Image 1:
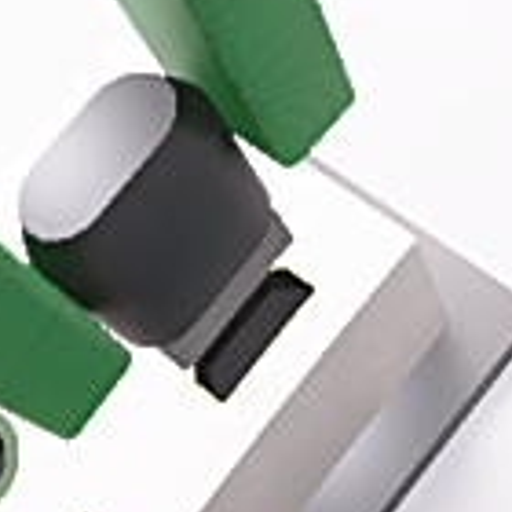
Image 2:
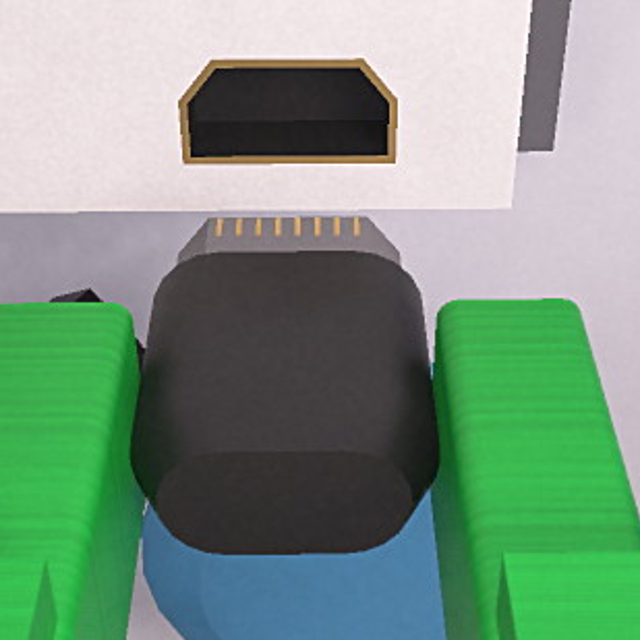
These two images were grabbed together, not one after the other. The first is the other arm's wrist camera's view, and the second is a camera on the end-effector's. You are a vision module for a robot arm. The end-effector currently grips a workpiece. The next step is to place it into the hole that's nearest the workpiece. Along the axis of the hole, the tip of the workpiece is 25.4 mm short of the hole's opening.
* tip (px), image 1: [214, 285]
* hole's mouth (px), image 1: [246, 328]
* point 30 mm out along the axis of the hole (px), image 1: [177, 255]
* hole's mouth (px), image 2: [288, 112]
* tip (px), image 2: [289, 260]
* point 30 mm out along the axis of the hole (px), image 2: [285, 243]
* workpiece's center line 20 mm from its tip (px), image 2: [287, 371]
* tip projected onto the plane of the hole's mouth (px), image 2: [291, 150]
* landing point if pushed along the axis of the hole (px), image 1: [268, 343]

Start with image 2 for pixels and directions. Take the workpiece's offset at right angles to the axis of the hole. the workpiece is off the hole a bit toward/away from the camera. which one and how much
away, 4.8 mm

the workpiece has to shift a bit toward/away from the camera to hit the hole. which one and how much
toward, 4.8 mm

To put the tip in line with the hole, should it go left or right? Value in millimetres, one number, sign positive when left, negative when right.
0.5

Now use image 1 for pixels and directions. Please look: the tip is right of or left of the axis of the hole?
right

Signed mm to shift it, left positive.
4.1 mm
